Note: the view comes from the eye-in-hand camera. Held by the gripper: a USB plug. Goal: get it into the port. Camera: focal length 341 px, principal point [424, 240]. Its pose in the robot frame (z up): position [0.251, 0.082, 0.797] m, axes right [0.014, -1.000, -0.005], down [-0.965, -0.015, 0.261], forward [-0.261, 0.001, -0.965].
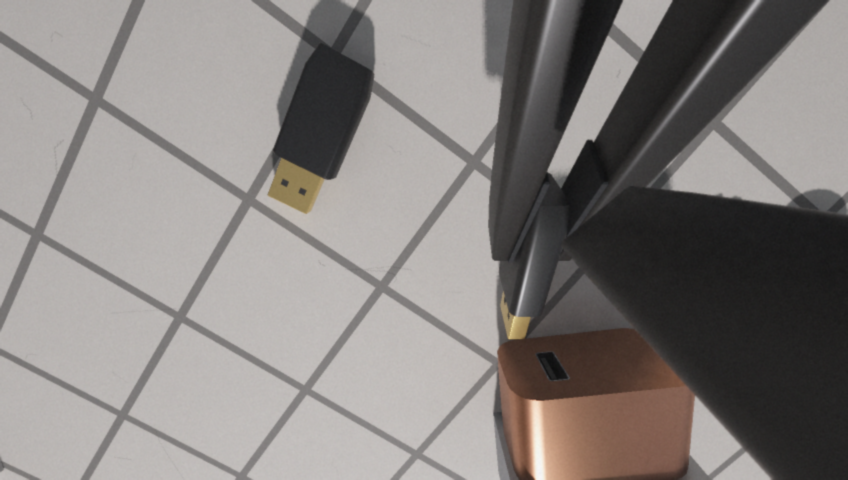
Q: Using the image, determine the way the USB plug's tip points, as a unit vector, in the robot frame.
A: [-0.93, -0.02, -0.38]

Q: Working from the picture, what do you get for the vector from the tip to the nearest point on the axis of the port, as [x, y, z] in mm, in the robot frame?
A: [1.4, -10.1, 1.4]

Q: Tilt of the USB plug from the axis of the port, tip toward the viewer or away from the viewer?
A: Away

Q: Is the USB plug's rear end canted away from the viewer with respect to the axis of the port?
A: No

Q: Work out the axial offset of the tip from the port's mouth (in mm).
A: 14.5 mm

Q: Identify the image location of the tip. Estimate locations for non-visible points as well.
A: [511, 321]

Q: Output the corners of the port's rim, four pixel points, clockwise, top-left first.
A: [535, 353], [552, 351], [569, 378], [550, 380]

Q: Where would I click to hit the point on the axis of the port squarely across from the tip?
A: [549, 320]

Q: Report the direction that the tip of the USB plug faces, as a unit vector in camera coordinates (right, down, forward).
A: [0.01, 0.79, 0.61]

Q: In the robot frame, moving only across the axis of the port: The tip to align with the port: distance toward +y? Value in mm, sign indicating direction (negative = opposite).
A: -10.1

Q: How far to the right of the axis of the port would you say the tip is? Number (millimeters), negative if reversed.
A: -10.2

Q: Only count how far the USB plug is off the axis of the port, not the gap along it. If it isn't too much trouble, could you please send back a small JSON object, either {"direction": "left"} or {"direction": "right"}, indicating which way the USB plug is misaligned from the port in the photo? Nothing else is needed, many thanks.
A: {"direction": "left"}

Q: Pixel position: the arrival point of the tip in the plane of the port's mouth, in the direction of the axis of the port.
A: [514, 366]

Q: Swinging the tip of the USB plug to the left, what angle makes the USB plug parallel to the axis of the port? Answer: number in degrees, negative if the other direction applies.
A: -12

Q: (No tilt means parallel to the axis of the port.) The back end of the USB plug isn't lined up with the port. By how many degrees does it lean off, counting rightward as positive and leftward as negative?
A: +12°

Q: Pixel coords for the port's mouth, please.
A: [551, 365]

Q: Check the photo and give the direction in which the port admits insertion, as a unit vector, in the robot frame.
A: [-0.99, -0.14, 0.00]
